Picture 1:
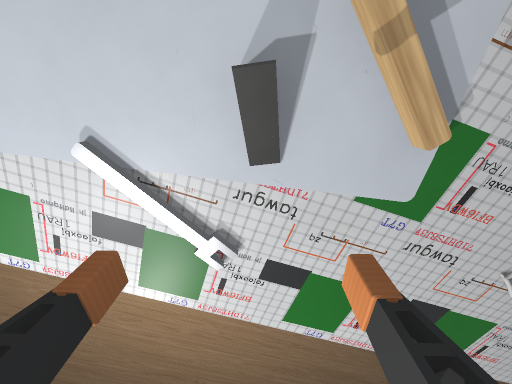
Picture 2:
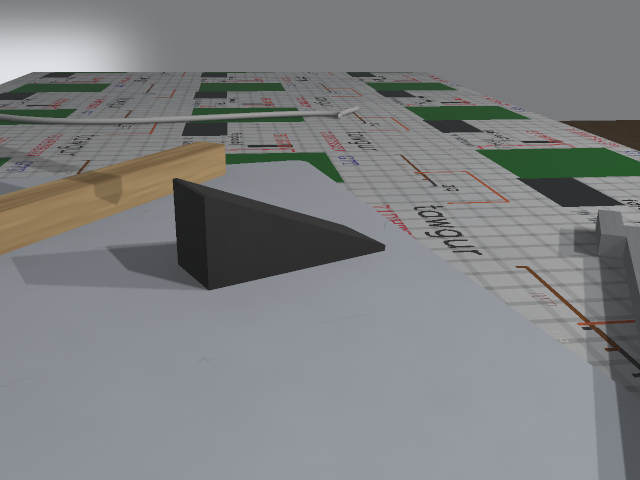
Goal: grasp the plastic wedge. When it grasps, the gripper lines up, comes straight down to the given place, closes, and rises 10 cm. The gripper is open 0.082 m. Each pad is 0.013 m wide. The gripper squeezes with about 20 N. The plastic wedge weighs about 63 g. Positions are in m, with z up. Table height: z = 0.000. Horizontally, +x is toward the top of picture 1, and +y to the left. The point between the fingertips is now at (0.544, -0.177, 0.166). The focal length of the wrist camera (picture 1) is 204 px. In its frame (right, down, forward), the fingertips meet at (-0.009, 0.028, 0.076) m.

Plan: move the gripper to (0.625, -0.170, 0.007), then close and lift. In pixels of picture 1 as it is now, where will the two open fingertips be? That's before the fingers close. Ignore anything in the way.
(199, 72) and (288, 71)

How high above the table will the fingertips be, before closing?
0.007 m

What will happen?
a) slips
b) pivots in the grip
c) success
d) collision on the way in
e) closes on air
c
